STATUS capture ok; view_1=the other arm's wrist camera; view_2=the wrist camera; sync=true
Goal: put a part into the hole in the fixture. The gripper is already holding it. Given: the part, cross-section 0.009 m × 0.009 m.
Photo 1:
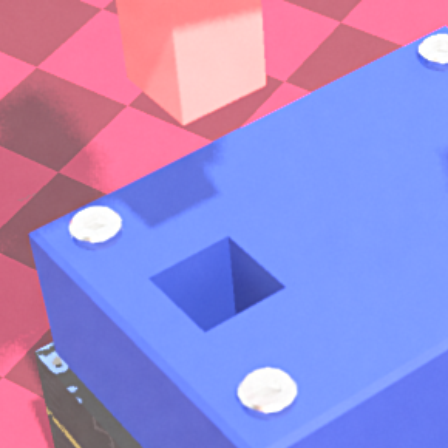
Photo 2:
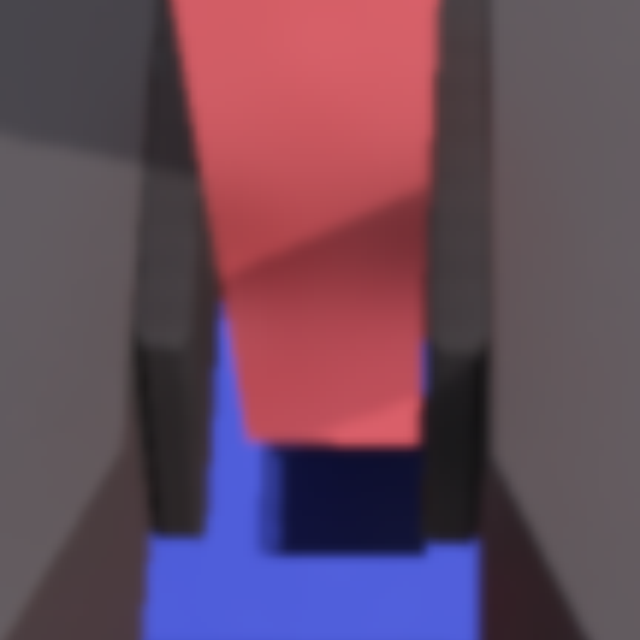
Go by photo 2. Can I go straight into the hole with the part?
Yes. It's lined up and straight, so push it straight in.
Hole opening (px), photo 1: (216, 282)
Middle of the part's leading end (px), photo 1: (196, 83)
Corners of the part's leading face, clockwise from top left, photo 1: (127, 79), (208, 42), (266, 86), (183, 127)
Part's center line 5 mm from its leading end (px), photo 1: (191, 35)
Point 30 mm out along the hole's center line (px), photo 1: (190, 33)
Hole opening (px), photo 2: (344, 473)
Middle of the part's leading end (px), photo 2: (334, 361)
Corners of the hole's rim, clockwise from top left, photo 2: (262, 390), (429, 393), (427, 558), (257, 555)
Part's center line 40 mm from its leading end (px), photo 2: (320, 96)
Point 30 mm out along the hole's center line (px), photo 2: (333, 335)
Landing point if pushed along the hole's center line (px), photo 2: (342, 472)
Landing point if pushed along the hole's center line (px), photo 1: (217, 281)
